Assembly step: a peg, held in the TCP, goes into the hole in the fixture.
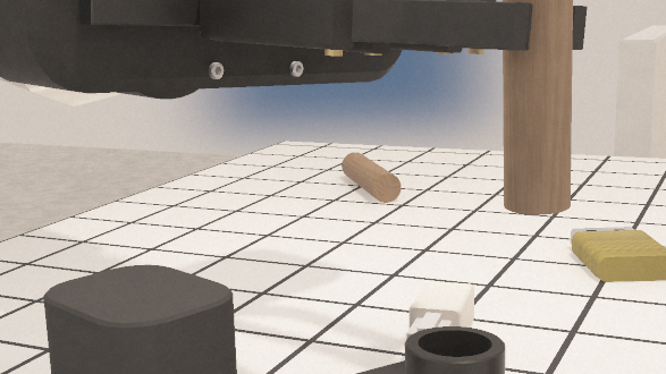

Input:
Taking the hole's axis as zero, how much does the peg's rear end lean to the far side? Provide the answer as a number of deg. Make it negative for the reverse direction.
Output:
-3
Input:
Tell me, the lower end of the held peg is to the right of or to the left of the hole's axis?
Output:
right
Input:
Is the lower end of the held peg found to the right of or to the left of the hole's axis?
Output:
right
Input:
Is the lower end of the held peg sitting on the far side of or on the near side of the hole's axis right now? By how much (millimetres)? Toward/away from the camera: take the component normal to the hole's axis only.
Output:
far side, 27.5 mm
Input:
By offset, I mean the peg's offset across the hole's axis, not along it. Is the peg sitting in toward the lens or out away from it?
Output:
out
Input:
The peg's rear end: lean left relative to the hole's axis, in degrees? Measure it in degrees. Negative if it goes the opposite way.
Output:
+1
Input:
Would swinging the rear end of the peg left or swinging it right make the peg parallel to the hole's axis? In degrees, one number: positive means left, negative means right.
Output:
-1
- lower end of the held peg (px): (537, 205)
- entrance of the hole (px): (454, 343)
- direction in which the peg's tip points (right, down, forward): [0.07, 0.96, 0.28]
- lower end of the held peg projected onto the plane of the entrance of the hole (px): (534, 307)
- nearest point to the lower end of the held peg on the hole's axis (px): (455, 232)
